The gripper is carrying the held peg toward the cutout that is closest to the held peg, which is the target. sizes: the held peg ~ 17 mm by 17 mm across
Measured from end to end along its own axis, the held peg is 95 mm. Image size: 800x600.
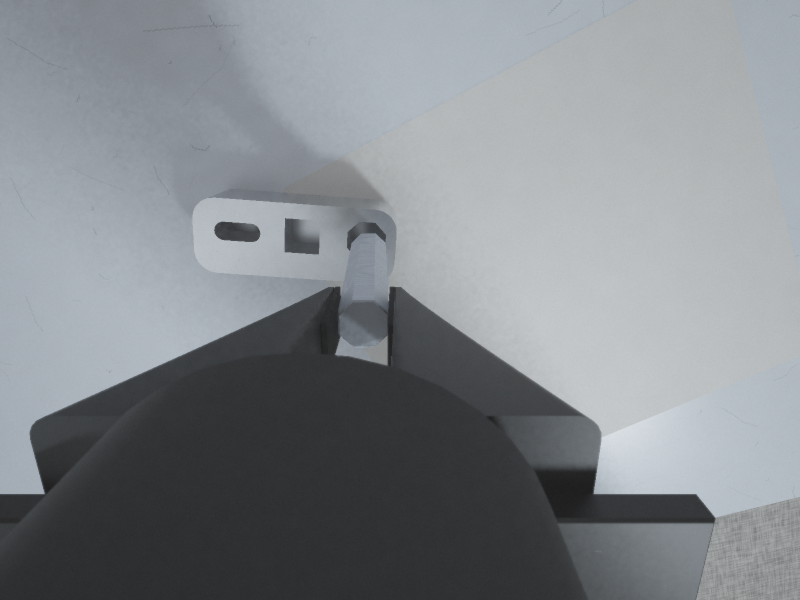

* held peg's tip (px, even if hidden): x=368, y=249
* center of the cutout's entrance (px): x=366, y=241
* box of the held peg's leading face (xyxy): [352, 234, 384, 264]
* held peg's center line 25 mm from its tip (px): x=367, y=263
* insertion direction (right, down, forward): [-0.01, -0.33, 0.94]
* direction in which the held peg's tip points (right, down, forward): [-0.04, -0.35, 0.94]
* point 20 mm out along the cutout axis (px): x=364, y=250

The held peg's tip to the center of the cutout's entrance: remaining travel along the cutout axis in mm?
Hard to tell from nearly end-on: about 0 to 13 mm. A side view would help.
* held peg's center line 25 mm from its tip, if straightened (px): x=366, y=262

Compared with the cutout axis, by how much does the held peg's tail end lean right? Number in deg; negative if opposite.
1.5

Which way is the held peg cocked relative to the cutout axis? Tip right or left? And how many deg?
1.5° left

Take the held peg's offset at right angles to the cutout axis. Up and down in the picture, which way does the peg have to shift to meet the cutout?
Up

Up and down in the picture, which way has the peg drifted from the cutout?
Down

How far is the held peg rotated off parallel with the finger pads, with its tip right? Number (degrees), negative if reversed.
-2.3

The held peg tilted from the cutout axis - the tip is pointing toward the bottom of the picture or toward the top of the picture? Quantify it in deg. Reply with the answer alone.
1.3° up

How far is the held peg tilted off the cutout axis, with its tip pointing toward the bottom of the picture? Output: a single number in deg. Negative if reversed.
-1.3

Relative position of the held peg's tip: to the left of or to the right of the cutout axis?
right

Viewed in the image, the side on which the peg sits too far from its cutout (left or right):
Right
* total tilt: 2.0°
